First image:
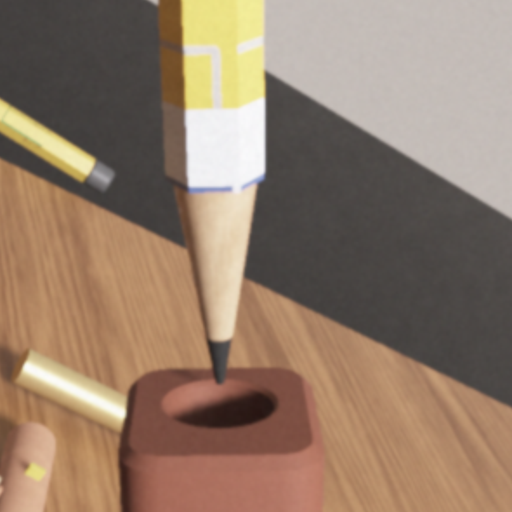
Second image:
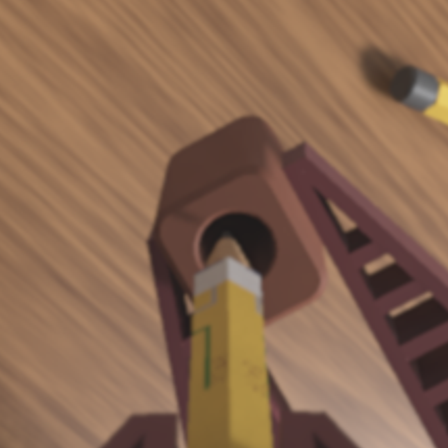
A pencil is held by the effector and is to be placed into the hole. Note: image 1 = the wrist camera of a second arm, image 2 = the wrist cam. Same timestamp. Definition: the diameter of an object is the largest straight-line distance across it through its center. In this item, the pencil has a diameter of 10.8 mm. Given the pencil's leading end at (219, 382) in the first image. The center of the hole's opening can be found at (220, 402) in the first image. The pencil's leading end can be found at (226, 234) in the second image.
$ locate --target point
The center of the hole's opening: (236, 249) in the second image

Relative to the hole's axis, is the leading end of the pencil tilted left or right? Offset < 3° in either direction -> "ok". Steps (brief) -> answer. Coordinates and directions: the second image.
Leading end at (226, 234)
50 mm back along its center line: (227, 363)
If it were straight, that would be at (221, 344)
The difference has a component of 7.1 px right
At about 7.78 px/mm, that's 7.1 / 7.78 = 0.9 mm
Its tail end leans asin(0.9 / 50) = 1° that way, so its leading end points left
Answer: ok
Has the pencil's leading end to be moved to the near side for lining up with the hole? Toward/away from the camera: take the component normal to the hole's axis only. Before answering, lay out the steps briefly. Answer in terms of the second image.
The second image: leading end at (226, 234), hole at (236, 249)
The first image: leading end at (219, 382), hole at (220, 402)
Let g be the gap along the axis, d the offset away from the second image's camera, and s the offset to the right in the second image
s ≈ -1.7 mm
In the second image it looks -2.3 mm out along the axis: 0.29 g + 0.96 d + 0.01 s = -2.3
In the first image it looks 2.4 mm out along the axis: 0.91 g - 0.36 d - 0.21 s = 2.4
Solving: g = 1.2 mm, d = -2.7 mm
Answer: no
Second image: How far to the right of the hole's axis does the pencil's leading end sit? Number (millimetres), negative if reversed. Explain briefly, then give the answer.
Leading end at (226, 234), hole at (236, 249)
Gap along the axis ≈ 1.1 mm
Pushed straight in, it lands at (226, 232)
Its miss has a component of 10.1 px left
Scale that way ≈ 6.11 px/mm
Offset = 10.1 / 6.11 = 1.7 mm
Answer: -1.7
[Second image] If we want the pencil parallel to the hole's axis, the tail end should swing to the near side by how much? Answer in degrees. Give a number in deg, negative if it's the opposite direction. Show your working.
If it were straight, the pencil would be seen about 16° from end-on
It's seen about 19° from end-on
Its tail end leans 19 - 16 = 3° to the far side, so its leading end points to the near side
Answer: +3
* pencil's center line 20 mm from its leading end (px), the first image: (215, 222)
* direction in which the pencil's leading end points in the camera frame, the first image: [0.02, 0.91, 0.41]
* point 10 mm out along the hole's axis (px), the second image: (235, 267)
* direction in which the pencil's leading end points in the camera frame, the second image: [-0.01, -0.31, 0.95]
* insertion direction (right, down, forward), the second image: [0.00, -0.26, 0.97]
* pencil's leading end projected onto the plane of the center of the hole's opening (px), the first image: (220, 391)
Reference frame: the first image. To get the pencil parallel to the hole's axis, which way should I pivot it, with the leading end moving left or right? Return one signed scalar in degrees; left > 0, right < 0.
+1
